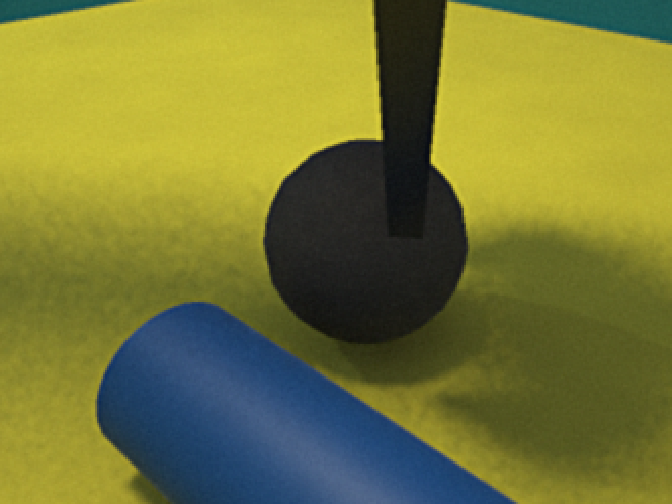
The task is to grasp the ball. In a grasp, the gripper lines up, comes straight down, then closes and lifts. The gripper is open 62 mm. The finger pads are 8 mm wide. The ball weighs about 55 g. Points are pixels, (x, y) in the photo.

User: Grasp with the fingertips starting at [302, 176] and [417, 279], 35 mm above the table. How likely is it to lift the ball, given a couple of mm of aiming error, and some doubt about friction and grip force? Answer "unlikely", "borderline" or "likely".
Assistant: likely
